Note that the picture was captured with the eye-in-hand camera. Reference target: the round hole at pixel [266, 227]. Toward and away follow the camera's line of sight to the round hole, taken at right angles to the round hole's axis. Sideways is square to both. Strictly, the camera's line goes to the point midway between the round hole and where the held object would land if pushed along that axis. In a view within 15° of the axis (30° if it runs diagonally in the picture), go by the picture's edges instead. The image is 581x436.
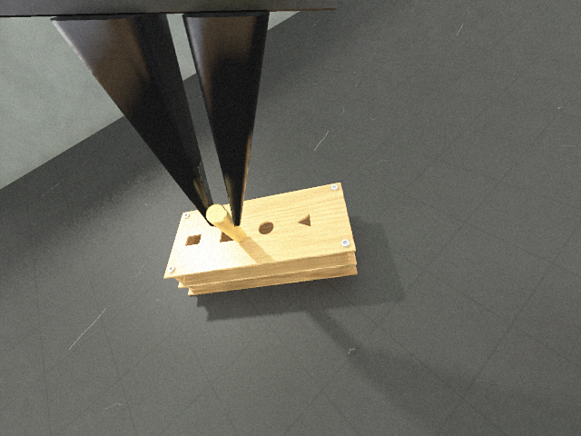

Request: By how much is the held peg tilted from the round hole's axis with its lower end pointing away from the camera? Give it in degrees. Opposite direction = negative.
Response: 29

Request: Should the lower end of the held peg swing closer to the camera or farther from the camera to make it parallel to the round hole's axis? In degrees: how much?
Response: closer, 29 deg

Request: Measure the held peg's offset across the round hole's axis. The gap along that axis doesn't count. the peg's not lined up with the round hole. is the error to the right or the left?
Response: to the left
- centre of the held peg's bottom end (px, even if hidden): [240, 236]
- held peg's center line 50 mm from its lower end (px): [225, 222]
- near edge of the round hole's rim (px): [269, 233]
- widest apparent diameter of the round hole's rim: 16 px
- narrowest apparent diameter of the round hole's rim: 12 px
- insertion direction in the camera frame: [0.25, 0.60, 0.76]
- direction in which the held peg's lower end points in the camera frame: [0.00, 0.22, 0.98]
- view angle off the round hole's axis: 41 deg
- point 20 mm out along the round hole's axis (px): [257, 210]
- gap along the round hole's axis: 2.6 mm
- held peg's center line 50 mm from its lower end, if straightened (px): [207, 189]
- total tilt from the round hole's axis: 29 deg
